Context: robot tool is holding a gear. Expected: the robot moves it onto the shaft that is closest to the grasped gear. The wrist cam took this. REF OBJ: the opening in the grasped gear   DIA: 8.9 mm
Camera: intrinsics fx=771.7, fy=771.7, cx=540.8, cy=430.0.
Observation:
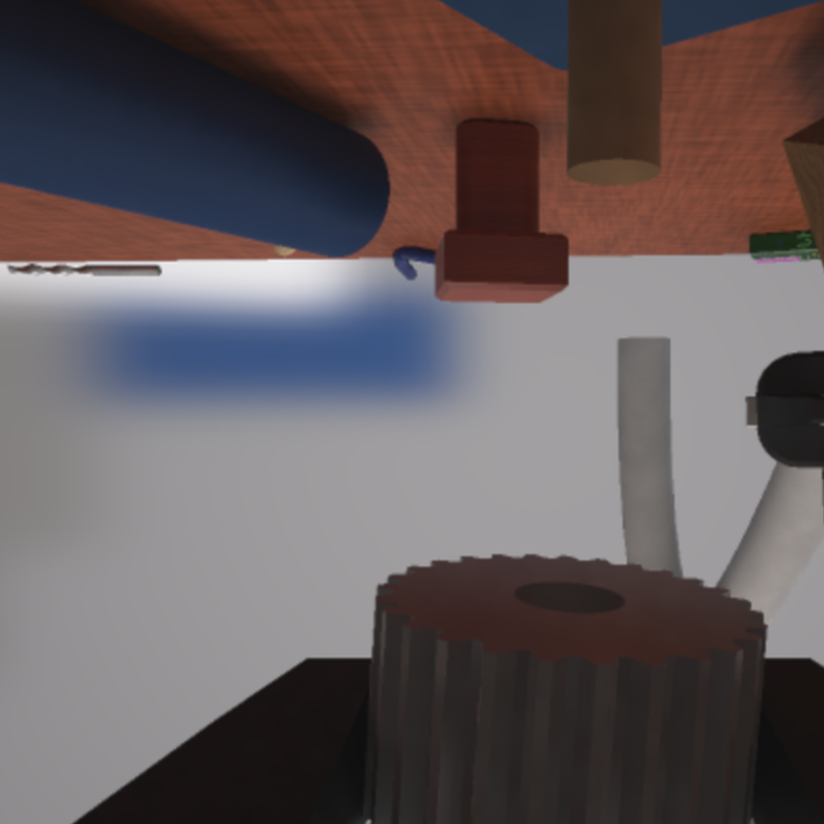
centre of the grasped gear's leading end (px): (569,596)
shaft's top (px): (613,173)
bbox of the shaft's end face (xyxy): [567, 159, 660, 185]
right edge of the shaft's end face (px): (660,172)
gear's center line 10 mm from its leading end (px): (560,719)
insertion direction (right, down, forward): [0.00, -1.00, -0.05]
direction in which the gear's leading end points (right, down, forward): [0.07, -1.00, -0.05]
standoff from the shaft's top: 36.2 mm
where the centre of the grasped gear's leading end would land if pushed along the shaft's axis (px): (570,130)
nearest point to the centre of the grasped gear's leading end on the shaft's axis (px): (611,562)
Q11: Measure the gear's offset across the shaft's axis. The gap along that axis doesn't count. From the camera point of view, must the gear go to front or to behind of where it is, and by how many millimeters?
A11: To behind, 12.1 mm
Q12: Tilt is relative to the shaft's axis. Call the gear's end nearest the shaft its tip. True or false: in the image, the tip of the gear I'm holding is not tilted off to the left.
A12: True
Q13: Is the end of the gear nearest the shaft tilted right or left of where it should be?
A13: right
